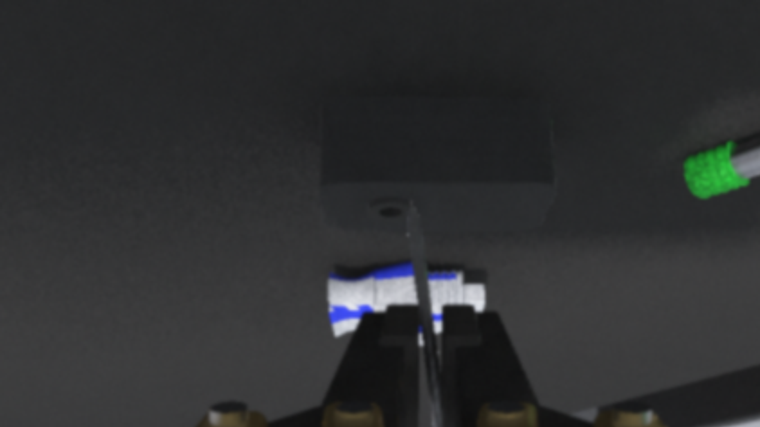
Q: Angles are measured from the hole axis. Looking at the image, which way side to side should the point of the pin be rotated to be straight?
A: Right
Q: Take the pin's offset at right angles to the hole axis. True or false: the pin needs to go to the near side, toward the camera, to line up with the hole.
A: False
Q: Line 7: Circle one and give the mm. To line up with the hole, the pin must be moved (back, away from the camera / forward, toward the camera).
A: Back, away from the camera, 9.7 mm
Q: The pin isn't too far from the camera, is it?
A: No, it isn't.
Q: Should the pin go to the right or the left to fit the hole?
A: It should go to the left.
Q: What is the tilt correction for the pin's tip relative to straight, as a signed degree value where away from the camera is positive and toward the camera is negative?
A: +3.1°
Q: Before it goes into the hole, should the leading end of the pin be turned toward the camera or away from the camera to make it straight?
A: away
